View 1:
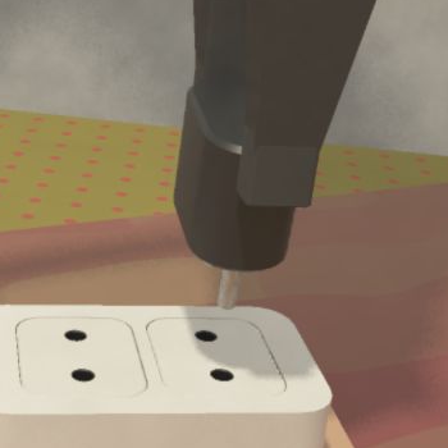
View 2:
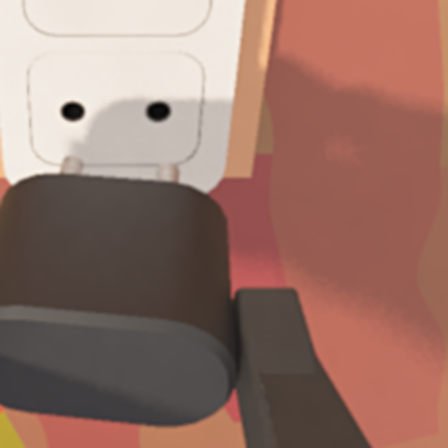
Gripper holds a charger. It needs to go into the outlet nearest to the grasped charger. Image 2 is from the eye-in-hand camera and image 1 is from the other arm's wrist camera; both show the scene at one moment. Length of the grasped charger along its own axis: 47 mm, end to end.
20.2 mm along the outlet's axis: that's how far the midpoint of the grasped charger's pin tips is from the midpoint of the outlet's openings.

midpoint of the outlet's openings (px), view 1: (213, 354)
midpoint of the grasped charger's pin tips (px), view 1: (218, 283)
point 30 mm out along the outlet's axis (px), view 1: (227, 248)
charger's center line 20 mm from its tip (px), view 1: (229, 213)
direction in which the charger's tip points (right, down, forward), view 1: [-0.08, 0.87, 0.49]
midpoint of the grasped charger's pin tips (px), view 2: (120, 165)
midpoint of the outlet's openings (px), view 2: (115, 111)
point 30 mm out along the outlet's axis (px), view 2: (119, 203)
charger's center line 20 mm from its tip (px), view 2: (110, 238)
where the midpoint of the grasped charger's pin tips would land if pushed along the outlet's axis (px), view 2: (117, 107)
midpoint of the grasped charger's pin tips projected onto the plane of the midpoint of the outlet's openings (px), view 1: (209, 353)
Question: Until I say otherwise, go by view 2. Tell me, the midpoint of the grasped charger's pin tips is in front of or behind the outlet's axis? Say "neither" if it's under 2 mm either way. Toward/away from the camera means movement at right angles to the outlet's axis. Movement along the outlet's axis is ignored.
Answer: neither
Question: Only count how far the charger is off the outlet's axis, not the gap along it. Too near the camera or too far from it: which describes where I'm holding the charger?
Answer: Too near the camera.
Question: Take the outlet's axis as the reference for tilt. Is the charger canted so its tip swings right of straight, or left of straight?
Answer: Right
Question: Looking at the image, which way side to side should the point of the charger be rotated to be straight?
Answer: Left
